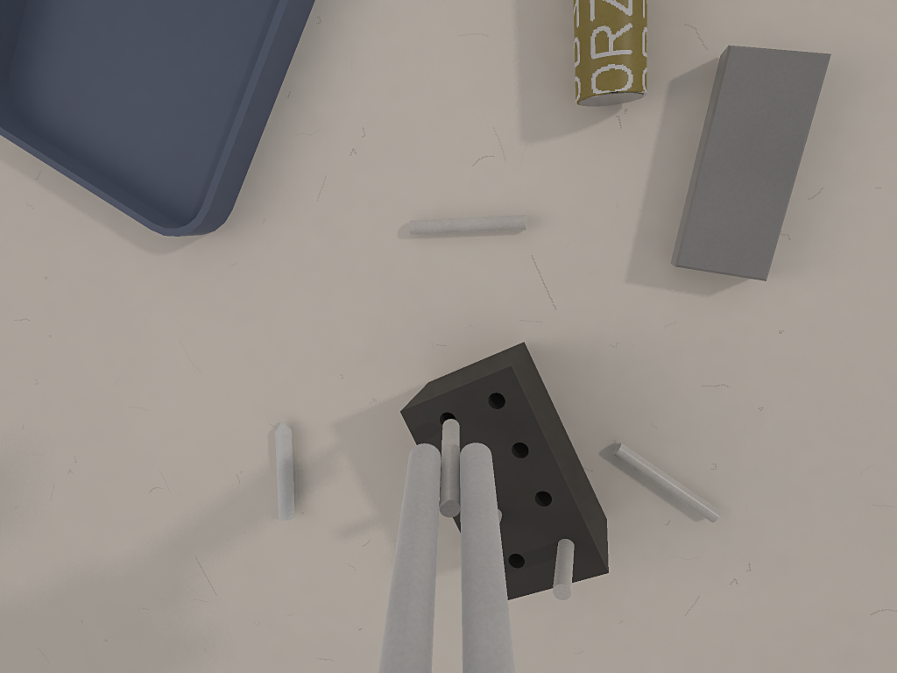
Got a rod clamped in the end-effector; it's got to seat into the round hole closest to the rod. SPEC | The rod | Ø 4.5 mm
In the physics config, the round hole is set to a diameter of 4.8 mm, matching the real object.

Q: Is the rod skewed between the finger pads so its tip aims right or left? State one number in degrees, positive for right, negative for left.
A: 0
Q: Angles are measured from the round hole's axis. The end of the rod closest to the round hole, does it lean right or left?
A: It leans left.
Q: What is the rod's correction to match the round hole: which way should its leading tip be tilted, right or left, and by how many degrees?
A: Right, 13 degrees
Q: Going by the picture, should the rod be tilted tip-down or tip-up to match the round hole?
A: tip-down
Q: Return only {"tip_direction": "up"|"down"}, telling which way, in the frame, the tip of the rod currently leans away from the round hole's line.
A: {"tip_direction": "up"}
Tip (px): (451,426)
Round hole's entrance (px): (447,420)
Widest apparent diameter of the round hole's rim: 17 px
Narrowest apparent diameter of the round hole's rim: 15 px
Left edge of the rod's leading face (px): (442,426)
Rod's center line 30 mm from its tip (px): (450,491)
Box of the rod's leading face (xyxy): [442, 419, 459, 433]
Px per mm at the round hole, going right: 3.4
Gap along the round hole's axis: 6 mm
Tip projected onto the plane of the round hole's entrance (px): (456,418)
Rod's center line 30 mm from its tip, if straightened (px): (418,474)
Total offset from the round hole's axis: 3 mm
